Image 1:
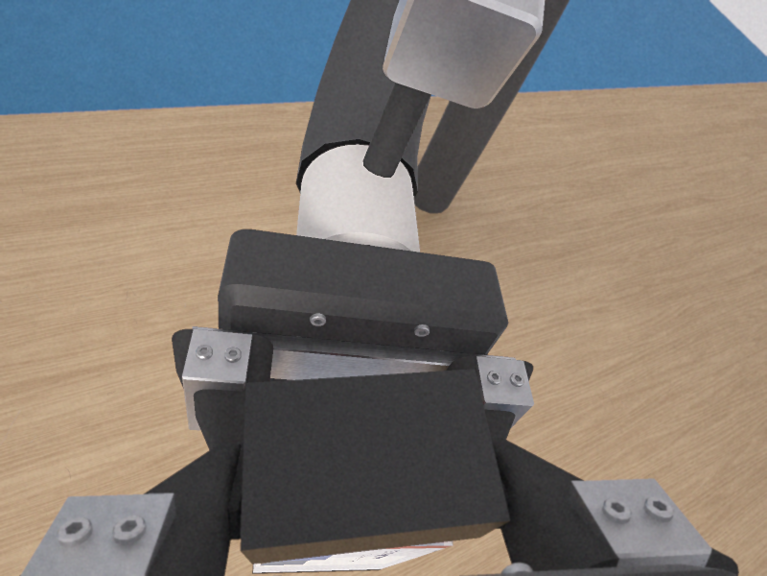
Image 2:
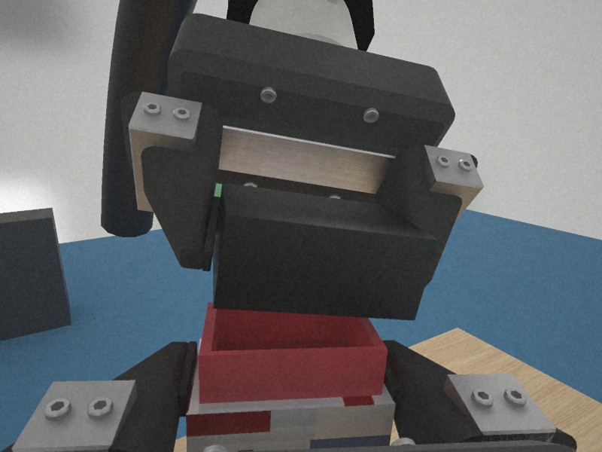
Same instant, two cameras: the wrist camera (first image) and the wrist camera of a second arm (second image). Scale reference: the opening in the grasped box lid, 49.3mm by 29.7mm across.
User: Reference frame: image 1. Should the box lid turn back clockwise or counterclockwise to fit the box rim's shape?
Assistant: clockwise
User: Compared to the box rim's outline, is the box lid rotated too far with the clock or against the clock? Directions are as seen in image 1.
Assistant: against
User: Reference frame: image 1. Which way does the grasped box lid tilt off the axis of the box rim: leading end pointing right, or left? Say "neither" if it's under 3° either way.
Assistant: Right
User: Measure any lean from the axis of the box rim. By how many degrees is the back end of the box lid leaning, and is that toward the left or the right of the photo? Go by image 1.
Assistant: 7°, toward the left.
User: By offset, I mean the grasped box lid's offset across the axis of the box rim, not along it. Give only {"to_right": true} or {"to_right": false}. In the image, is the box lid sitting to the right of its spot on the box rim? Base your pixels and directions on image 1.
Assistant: {"to_right": false}
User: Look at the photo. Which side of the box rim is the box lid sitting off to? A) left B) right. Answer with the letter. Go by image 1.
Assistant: A
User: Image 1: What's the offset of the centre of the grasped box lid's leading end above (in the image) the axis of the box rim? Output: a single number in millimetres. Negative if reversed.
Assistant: -3.9
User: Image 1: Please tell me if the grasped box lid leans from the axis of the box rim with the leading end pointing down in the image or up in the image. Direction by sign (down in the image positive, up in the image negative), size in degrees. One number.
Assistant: 1
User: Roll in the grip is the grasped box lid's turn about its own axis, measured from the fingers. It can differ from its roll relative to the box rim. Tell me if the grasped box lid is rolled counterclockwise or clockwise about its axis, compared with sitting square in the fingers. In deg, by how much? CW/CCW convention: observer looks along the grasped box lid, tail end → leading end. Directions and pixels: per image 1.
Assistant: Counterclockwise, 4°
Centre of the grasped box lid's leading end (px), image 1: (363, 476)
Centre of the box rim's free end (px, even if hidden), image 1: (371, 470)
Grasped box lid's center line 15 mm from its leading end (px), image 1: (368, 459)
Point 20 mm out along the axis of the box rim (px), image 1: (389, 451)
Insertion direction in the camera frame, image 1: [-0.24, 0.53, 0.82]
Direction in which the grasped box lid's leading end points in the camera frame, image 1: [-0.11, 0.56, 0.82]
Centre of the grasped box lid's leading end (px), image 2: (305, 285)
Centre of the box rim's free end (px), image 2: (290, 323)
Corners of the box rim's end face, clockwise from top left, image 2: (208, 302), (357, 300), (387, 349), (198, 355)
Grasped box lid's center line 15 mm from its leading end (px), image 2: (315, 237)
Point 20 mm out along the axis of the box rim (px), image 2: (293, 258)
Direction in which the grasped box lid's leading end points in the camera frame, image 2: [-0.18, 0.94, 0.27]
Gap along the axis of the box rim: 10.1 mm
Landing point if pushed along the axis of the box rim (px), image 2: (303, 317)
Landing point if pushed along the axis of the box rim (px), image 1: (355, 484)
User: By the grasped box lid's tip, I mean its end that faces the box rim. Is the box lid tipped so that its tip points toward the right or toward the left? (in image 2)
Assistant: Its tip points toward the left.
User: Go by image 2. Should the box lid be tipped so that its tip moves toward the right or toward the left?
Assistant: Its tip should move toward the right.
